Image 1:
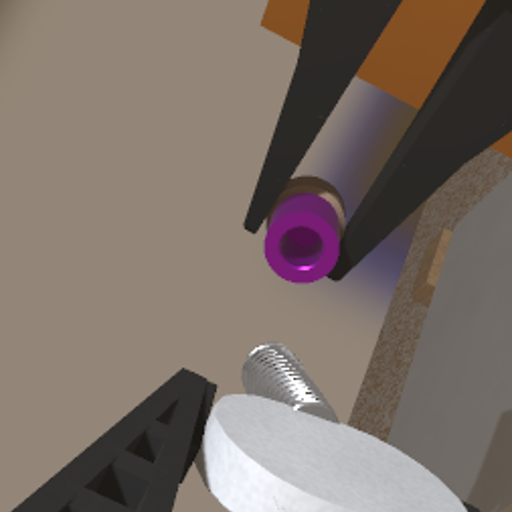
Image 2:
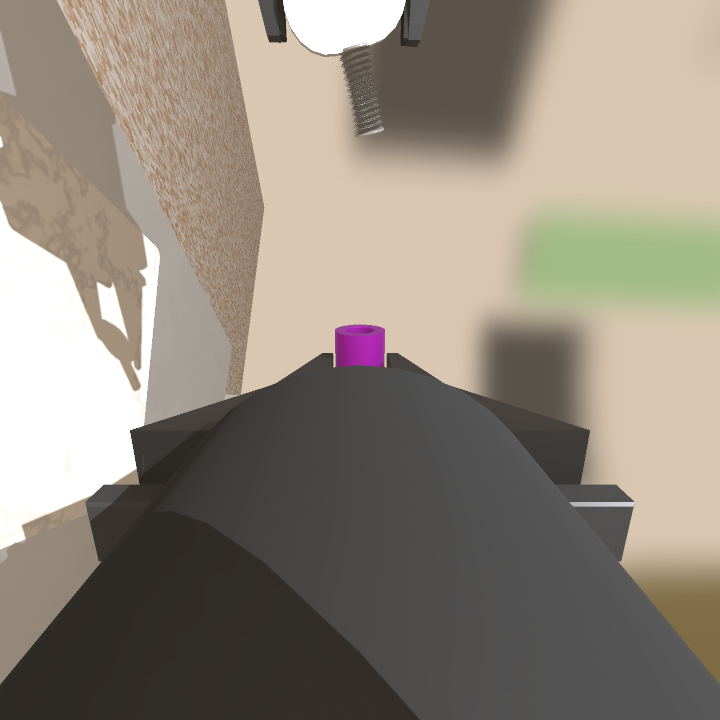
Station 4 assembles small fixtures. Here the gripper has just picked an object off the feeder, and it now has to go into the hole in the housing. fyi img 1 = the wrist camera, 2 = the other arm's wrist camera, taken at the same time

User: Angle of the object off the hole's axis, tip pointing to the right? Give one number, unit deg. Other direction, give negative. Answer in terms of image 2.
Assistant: 13
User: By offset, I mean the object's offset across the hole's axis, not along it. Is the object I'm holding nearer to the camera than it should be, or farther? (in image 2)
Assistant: It's nearer than it should be.
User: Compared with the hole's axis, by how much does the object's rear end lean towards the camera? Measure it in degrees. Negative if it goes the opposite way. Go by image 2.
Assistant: 16
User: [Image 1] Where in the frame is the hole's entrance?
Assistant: (301, 248)
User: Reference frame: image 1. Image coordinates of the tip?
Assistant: (269, 370)
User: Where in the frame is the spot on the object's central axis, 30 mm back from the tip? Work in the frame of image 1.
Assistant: (323, 464)
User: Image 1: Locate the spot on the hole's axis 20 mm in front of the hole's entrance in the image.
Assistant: (296, 279)
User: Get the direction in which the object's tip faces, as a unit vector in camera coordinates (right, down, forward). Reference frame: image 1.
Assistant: [-0.28, -0.08, 0.96]
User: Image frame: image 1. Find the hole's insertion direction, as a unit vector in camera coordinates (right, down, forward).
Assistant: [0.05, -0.20, 0.98]
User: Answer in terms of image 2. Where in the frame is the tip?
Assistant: (369, 134)
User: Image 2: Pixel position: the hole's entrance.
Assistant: (359, 329)
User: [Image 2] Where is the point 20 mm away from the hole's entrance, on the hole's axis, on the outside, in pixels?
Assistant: (359, 276)
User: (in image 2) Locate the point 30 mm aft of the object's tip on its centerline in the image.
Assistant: (347, 15)
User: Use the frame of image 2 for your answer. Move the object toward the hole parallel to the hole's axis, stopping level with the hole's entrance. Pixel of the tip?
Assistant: (368, 331)
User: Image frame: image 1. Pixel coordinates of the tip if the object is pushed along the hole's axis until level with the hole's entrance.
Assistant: (296, 233)
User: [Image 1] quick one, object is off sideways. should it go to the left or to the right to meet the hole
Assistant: to the right
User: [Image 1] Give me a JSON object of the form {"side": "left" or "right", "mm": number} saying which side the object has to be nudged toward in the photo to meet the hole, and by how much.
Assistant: {"side": "right", "mm": 2}
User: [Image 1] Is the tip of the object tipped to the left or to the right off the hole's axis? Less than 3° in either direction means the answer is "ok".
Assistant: left
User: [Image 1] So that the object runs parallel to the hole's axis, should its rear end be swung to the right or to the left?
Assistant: left
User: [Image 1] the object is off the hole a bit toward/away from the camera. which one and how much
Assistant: toward, 4 mm
